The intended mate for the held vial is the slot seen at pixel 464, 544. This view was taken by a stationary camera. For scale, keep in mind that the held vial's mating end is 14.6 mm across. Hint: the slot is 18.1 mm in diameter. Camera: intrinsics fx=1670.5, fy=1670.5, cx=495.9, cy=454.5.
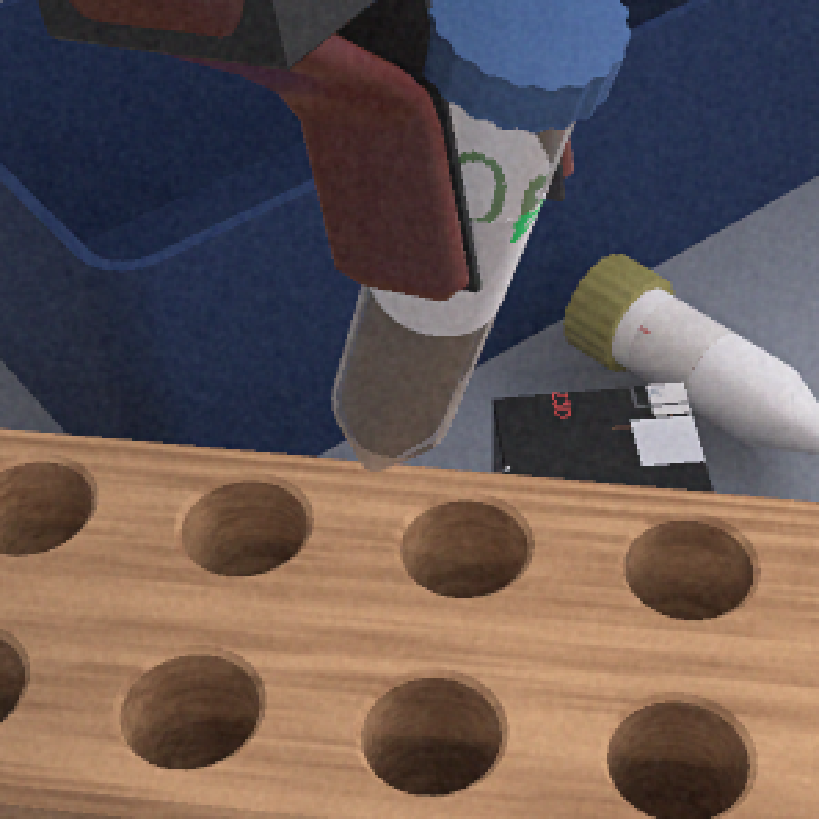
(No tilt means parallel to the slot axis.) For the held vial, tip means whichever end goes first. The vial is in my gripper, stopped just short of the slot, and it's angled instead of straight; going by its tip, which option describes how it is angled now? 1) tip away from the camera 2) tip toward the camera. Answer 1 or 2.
1
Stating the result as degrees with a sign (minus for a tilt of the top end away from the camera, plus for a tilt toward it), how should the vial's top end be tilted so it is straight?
-14°
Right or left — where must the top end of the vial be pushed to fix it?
It must be pushed to the left.
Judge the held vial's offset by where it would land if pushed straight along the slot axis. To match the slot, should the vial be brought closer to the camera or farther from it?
Farther
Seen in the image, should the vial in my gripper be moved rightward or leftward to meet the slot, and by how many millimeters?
Rightward, 11.4 mm
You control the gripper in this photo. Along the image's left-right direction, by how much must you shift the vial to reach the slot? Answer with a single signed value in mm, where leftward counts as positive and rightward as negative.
-11.4 mm
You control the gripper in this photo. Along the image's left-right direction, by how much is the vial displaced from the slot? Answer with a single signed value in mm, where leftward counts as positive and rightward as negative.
+11.4 mm
